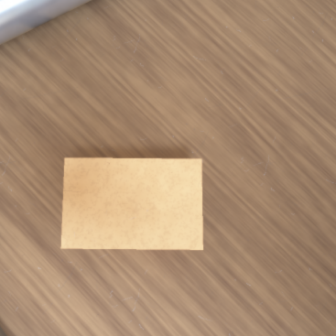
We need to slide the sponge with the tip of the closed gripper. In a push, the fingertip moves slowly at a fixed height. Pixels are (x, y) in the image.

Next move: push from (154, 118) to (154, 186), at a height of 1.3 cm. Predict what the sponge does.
It slides, and turns clockwise by about 15° (seen from above).
